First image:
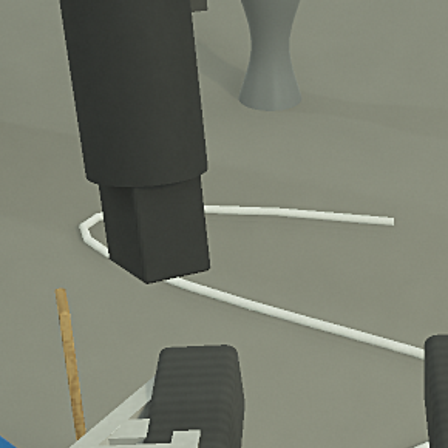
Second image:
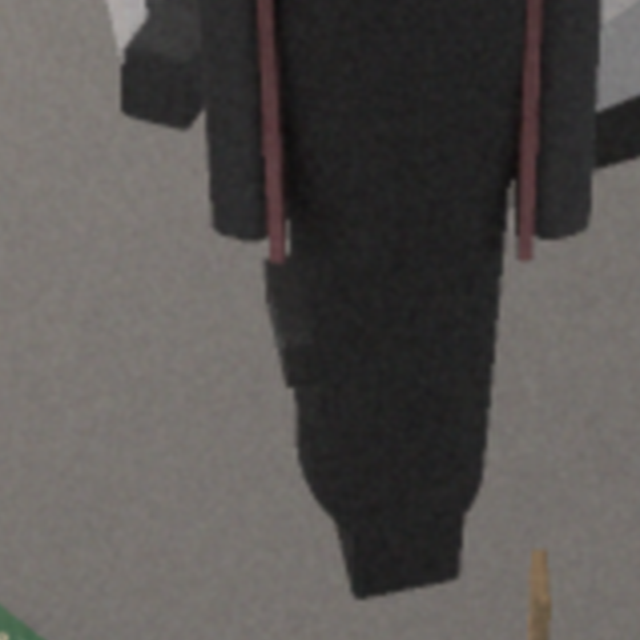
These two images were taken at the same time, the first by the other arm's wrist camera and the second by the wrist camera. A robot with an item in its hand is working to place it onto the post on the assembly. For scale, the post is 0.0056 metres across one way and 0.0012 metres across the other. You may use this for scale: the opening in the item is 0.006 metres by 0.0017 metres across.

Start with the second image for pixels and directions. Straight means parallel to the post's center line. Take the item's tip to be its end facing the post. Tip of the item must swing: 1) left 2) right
2
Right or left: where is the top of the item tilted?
right
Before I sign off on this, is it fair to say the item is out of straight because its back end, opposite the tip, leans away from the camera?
No
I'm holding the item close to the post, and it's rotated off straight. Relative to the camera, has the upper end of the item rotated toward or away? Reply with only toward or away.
toward
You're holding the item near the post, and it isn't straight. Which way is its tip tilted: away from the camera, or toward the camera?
away
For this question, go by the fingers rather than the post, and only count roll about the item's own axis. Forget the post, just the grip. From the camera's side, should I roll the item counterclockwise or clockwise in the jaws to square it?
clockwise
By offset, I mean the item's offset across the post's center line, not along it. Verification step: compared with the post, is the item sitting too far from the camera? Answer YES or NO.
YES
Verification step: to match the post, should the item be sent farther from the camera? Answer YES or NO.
NO
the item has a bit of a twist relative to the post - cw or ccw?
ccw
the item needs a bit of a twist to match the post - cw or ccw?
cw
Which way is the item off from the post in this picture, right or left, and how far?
Left, 11.3 mm
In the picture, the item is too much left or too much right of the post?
Too much left
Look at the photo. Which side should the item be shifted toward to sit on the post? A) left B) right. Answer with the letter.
B
